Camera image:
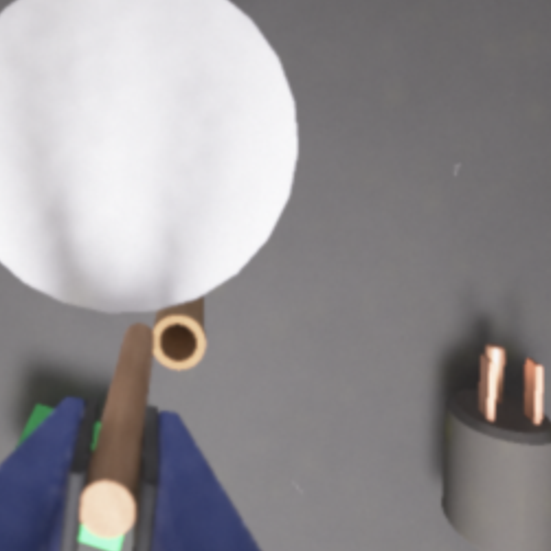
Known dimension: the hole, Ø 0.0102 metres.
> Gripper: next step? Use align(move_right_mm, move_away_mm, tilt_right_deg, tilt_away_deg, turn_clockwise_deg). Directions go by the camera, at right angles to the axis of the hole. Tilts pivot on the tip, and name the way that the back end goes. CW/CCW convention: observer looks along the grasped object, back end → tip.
align(9.9, 1.6, -1, 2, 0)
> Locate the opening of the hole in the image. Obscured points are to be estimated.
(178, 342)
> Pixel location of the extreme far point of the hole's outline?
(175, 361)
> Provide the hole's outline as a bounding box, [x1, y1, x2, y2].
[158, 323, 197, 362]
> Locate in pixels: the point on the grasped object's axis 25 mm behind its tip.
(132, 377)
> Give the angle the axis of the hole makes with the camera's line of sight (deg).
20
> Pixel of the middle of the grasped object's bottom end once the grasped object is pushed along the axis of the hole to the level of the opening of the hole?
(141, 329)
